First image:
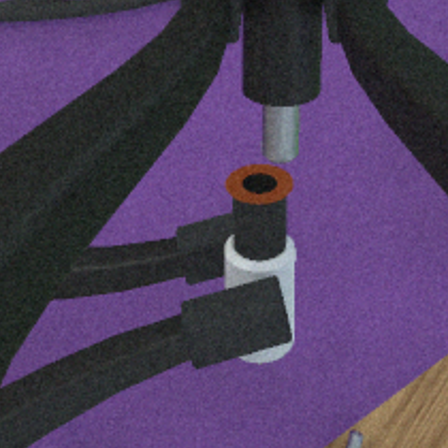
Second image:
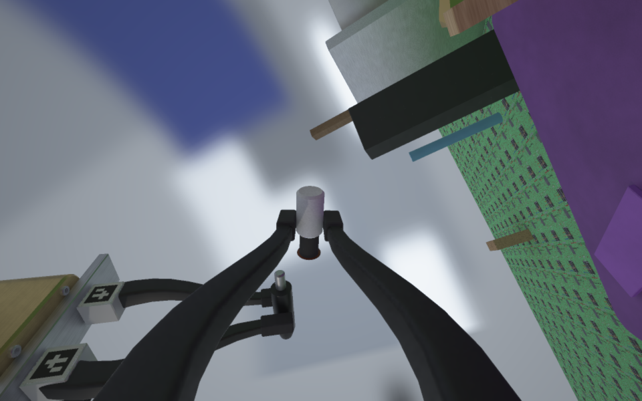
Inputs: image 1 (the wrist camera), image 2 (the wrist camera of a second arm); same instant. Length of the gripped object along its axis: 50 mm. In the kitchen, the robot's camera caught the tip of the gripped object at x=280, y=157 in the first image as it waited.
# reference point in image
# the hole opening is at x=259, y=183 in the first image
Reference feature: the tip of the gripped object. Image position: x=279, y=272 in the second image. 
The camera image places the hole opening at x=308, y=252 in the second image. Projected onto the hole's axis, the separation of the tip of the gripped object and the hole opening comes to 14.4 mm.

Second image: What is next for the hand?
Tilt the gripped object's back end 3° left, pivoting on its tip. Shift the gripped object 14.7 mm right and 2.1 mm toward the camera. Then push it straight in.
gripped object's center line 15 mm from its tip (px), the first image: x=281, y=63
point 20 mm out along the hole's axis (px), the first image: x=259, y=77
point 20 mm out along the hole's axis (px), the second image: x=308, y=282
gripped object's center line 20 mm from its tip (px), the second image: x=282, y=299
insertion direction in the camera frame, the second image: [0.04, -0.88, -0.48]
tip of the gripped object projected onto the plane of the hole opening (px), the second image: x=278, y=250
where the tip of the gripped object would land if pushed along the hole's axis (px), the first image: x=279, y=238
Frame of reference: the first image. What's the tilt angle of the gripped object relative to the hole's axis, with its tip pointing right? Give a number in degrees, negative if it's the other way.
-1
